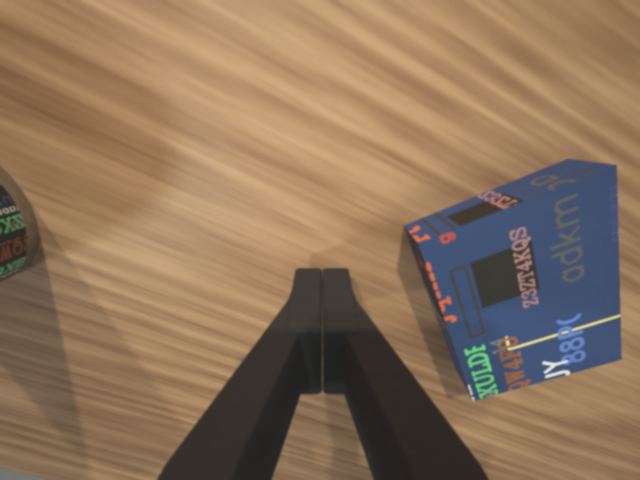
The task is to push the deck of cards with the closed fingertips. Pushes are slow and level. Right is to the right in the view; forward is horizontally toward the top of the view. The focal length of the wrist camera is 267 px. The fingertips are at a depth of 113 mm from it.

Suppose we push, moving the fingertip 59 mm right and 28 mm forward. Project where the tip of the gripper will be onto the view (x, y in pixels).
(477, 232)

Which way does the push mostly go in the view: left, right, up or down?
right

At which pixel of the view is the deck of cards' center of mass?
(514, 293)

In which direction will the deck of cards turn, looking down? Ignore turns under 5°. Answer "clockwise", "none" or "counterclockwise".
clockwise

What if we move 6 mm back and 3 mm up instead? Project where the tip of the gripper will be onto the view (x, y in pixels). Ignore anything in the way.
(322, 310)

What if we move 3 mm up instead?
(322, 298)
